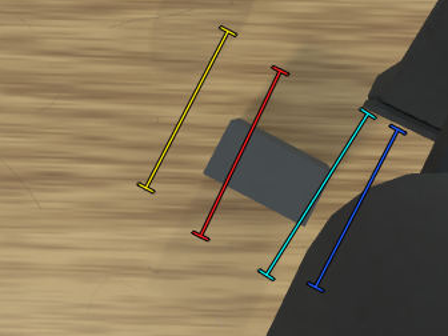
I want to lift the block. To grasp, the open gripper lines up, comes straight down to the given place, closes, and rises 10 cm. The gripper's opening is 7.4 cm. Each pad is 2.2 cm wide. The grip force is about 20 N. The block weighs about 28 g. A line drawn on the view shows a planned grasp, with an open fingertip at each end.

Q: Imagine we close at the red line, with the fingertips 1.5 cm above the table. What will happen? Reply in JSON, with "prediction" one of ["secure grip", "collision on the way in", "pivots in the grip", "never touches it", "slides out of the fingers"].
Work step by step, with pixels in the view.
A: Open fingertips: [200, 236] and [280, 70]
Way in: clear.
The fingers overlap it by 1.8 cm from their tips.
Width at the pads: 2.2 cm
Once gripped, the pads press on it head-on.
Weight: about 28 g
Center of mass: [269, 168], 1.5 cm horizontally from the middle of where it's gripped
The pads can hold that.
Answer: {"prediction": "secure grip"}
